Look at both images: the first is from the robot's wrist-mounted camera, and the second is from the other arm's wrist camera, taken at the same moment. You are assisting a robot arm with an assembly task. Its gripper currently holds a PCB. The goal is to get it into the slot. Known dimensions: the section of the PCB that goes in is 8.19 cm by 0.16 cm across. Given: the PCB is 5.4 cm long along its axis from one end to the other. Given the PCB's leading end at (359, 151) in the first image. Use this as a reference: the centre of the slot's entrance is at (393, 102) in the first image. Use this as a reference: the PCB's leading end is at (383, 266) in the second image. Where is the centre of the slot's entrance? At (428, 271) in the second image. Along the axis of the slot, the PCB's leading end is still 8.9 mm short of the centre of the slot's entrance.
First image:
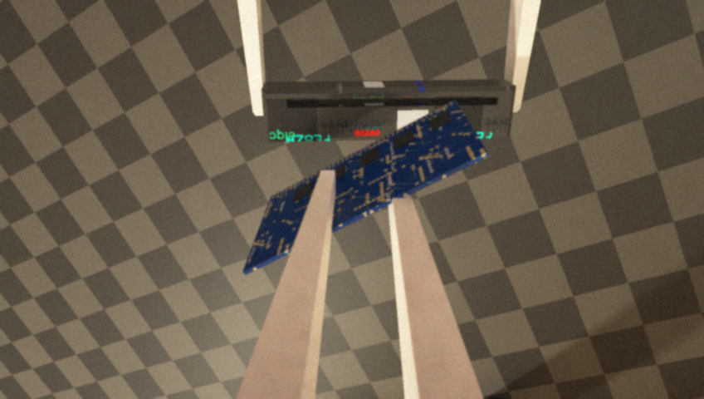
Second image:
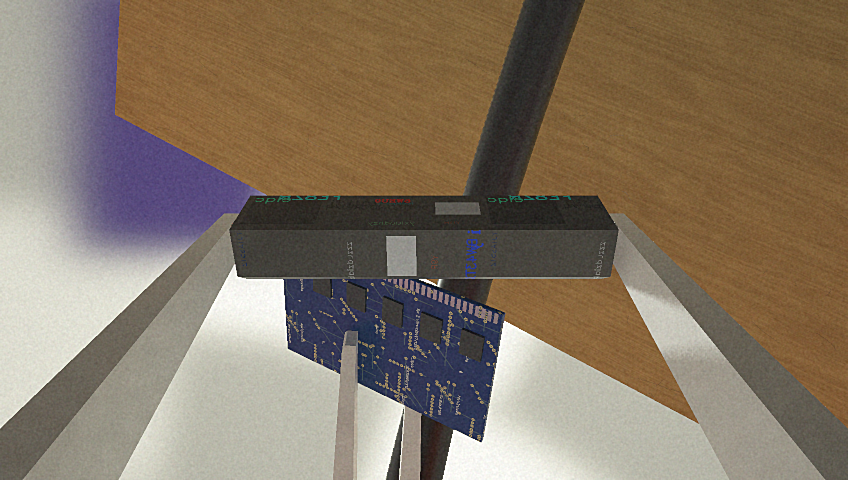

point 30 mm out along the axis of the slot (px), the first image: (404, 122)
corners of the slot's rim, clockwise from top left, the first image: (287, 99), (497, 97), (496, 105), (287, 107)
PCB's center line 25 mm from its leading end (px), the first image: (358, 178)
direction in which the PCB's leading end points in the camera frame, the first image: [0.02, -0.45, 0.89]
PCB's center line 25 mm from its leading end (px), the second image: (380, 329)
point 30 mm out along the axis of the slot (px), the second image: (427, 355)
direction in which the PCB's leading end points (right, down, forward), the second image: [0.07, -0.85, -0.52]
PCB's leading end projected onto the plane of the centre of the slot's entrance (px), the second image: (382, 241)
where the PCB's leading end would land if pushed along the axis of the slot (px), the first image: (357, 144)

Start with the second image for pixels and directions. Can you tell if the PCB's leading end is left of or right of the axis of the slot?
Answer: left

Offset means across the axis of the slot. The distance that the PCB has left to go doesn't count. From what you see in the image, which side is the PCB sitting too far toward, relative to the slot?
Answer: The left

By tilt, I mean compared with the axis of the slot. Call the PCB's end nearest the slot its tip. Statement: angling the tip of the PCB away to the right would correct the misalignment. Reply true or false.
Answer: false

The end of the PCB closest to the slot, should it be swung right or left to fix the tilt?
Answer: It should be swung left.

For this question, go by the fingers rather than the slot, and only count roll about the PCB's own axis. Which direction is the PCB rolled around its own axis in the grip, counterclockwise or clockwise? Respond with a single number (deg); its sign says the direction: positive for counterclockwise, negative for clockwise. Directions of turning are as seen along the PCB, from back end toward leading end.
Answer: 30

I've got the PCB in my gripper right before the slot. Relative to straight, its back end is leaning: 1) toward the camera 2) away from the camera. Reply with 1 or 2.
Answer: 2

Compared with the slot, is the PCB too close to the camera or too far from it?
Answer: Too far

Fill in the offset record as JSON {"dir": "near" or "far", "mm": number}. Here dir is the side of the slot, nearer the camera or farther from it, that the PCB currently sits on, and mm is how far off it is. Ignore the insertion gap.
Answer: {"dir": "far", "mm": 17.6}

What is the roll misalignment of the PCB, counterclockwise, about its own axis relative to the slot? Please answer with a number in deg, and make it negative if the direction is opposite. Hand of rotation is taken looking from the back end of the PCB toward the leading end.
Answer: 30
